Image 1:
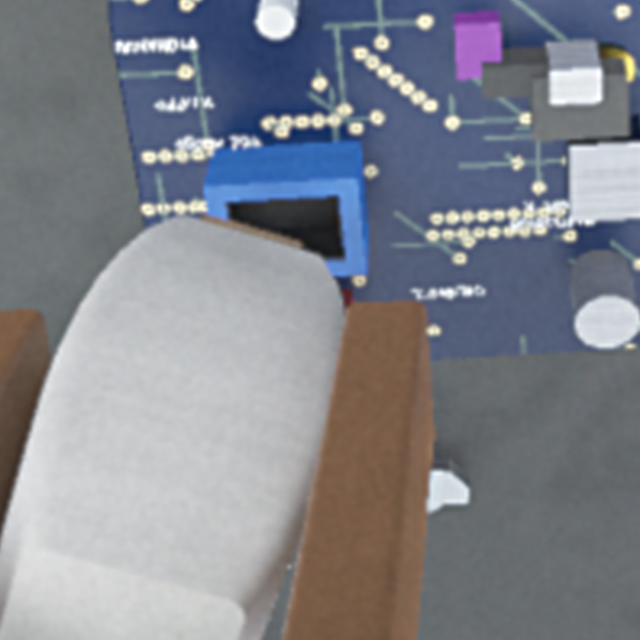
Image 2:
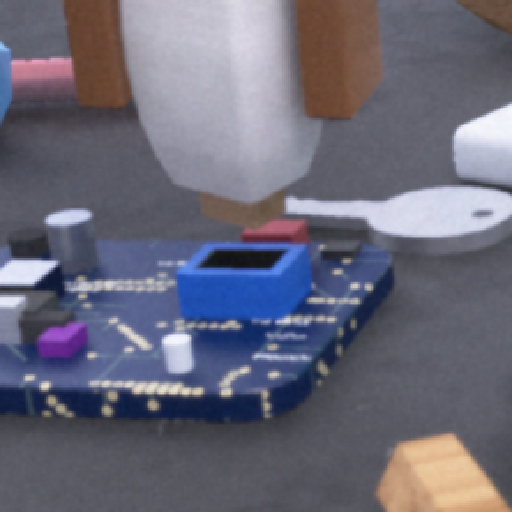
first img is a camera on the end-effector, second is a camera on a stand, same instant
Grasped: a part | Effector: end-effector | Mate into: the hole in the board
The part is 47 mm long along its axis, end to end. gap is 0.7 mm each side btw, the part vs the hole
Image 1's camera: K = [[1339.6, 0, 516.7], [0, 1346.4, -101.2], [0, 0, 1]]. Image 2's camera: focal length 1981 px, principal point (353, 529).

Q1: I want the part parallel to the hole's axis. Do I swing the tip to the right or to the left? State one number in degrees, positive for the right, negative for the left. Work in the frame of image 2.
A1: 1
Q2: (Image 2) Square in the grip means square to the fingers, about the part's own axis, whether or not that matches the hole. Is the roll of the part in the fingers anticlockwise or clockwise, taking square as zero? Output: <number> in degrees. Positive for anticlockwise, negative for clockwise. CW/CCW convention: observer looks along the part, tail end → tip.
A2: -21
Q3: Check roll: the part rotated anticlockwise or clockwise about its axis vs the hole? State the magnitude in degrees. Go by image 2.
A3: clockwise, 21°
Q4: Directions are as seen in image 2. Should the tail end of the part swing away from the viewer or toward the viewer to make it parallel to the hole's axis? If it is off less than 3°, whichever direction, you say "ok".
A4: away
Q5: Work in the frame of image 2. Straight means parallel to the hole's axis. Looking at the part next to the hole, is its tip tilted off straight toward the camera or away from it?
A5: Its tip is tilted off away from the camera.
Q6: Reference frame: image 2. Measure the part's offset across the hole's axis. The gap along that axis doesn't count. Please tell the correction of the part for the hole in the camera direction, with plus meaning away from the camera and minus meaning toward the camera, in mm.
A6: +5.0 mm
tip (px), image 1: (244, 254)
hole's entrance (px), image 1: (286, 231)
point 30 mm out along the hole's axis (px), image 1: (254, 442)
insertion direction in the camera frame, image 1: [-0.06, -0.42, 0.91]
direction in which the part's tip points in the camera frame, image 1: [0.00, -0.34, 0.94]
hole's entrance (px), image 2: (242, 258)
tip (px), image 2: (244, 214)
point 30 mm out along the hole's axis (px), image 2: (215, 64)
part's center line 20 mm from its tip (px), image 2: (229, 86)
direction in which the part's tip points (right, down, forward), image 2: [0.07, 0.83, 0.55]
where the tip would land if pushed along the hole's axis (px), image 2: (251, 268)
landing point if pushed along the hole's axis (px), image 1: (254, 203)
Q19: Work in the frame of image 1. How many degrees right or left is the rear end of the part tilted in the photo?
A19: 4° left.
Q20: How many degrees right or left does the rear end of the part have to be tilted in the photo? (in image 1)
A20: 4° right.
